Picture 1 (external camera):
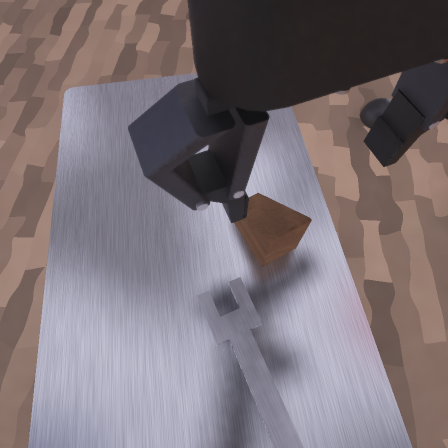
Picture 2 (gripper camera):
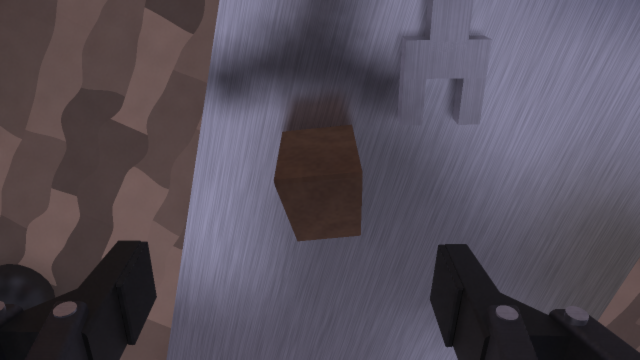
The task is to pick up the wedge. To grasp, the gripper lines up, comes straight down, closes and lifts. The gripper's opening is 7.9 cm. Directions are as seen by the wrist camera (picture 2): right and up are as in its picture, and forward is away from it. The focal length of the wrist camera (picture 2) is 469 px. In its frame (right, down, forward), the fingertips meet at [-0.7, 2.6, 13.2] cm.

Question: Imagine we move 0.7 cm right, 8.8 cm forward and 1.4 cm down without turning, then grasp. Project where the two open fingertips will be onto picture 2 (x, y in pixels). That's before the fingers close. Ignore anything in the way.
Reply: [234, 264] and [402, 265]

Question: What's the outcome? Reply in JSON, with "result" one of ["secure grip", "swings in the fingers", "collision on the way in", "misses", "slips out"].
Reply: {"result": "misses"}
